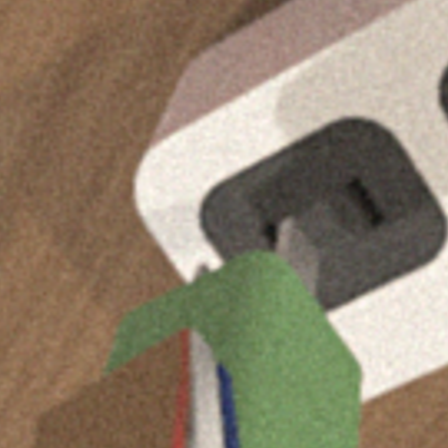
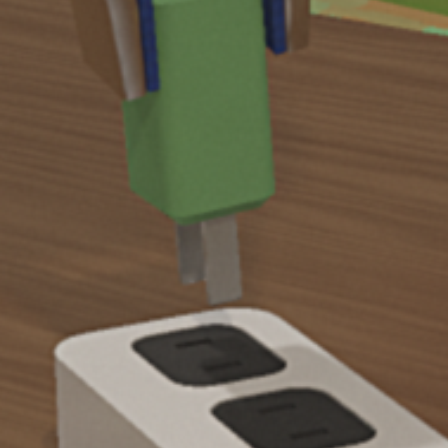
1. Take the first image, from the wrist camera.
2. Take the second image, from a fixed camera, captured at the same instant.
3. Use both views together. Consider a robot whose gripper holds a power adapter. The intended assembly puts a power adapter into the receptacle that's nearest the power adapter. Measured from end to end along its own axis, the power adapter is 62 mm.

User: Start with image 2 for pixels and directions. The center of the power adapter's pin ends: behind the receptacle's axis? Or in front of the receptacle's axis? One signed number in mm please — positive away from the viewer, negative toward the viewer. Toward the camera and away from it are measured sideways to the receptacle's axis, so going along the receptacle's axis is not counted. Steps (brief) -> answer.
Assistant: Image 2: tip at (210, 291), receptacle at (208, 354)
Image 1: tip at (257, 260), receptacle at (321, 224)
Let g be the gap along the axis, d the offset away from image 2's camera, and s the offset to the right in image 2
s ≈ 0.6 mm
In image 2 it looks 11.8 mm out along the axis: 0.93 g + 0.37 d = 11.8
In image 1 it looks -6.8 mm across the axis (right is positive): -0.95 d - 0.3 s = -6.8
Solving: g = 9.9 mm, d = 7.0 mm
Answer: +7.0
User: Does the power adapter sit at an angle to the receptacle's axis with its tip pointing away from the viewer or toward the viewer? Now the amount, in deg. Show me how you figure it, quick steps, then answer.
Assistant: If it were straight, the power adapter would be seen about 69° from end-on
It's seen about 68° from end-on
Its back end leans 69 - 68 = 1° toward the viewer, so its tip points away from the viewer
Answer: Away, 1°
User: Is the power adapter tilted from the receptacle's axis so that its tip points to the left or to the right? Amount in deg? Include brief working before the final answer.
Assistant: Tip at (210, 291)
50 mm back along its center line: (189, 33)
If it were straight, that would be at (206, 30)
The difference has a component of 17.1 px to the left
At about 5.6 px/mm, that's 17.1 / 5.6 = 3.1 mm
Its back end leans asin(3.1 / 50) = 4° that way, so its tip points to the right
Answer: Right, 4°
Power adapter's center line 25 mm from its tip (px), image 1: (234, 378)
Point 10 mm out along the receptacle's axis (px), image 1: (313, 261)
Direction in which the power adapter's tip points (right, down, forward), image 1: [0.17, -0.53, 0.83]
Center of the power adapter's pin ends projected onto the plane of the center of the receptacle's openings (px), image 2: (211, 340)
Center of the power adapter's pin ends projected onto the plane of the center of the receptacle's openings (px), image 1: (267, 223)
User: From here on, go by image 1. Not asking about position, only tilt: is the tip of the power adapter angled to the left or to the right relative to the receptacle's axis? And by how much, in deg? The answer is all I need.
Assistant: Left, 2°
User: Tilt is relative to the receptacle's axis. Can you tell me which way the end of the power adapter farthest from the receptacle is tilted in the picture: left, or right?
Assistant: Right
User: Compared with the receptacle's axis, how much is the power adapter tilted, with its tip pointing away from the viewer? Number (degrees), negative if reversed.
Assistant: -3
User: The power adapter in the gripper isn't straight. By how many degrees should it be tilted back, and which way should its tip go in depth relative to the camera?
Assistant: 3°, tip away from the camera
